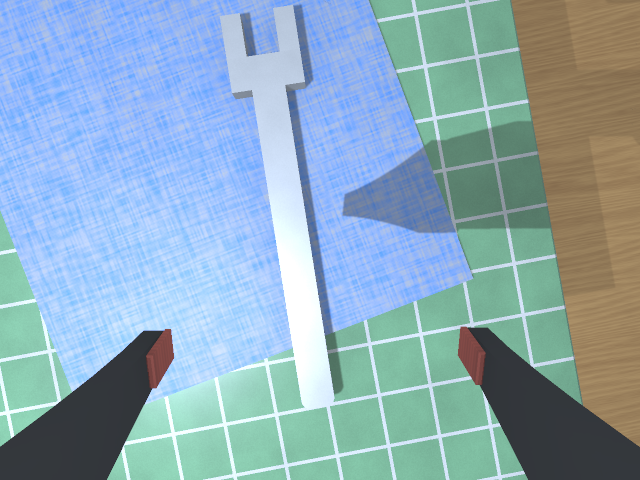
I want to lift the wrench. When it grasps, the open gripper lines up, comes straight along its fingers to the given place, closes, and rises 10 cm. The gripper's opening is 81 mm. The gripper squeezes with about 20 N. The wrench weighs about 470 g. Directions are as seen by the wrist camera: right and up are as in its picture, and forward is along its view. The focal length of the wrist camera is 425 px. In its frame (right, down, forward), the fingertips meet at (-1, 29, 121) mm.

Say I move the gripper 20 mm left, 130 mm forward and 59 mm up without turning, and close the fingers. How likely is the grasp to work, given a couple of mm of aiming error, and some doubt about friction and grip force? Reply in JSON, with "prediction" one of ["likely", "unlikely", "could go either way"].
{"prediction": "could go either way"}

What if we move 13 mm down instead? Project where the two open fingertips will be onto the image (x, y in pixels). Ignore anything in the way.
(173, 390) and (458, 387)

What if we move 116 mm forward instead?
(245, 292) and (390, 291)

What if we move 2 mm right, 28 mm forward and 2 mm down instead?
(207, 329) and (439, 327)

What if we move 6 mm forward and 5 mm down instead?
(179, 355) and (452, 353)
